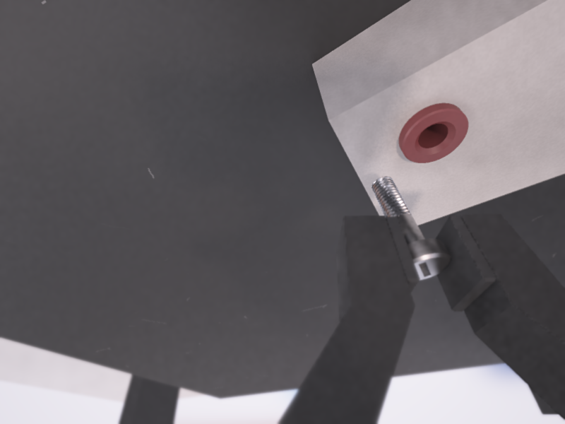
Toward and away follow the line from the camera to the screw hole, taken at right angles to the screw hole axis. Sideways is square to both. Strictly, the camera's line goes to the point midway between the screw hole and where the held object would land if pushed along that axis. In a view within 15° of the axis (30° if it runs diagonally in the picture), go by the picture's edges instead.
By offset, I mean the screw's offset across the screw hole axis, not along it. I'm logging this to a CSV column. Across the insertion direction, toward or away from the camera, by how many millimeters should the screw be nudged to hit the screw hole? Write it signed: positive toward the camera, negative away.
1.7
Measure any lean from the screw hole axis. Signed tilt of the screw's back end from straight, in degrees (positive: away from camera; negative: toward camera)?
+4.5°
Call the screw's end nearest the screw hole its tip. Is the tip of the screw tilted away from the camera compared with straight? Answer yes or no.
no
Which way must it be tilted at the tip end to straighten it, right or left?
right
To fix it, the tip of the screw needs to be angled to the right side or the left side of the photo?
It needs to be angled to the right side.
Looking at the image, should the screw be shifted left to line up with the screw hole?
No
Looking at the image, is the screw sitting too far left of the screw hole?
Yes
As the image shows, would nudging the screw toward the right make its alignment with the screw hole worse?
No
